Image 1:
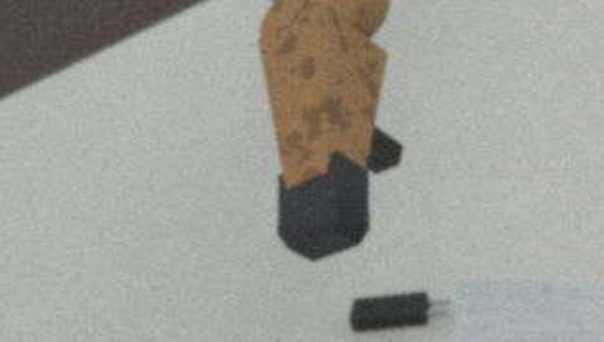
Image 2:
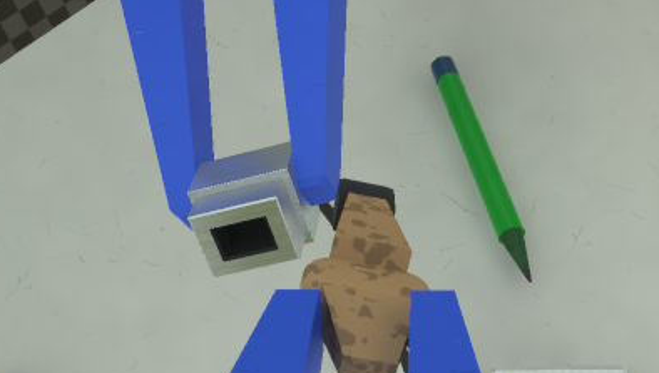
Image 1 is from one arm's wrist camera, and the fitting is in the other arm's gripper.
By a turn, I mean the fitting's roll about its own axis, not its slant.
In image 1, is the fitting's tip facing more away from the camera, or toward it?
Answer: toward
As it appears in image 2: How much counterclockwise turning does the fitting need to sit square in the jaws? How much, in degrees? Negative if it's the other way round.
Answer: 14
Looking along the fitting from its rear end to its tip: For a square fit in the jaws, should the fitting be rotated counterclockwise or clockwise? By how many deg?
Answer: 14° counterclockwise
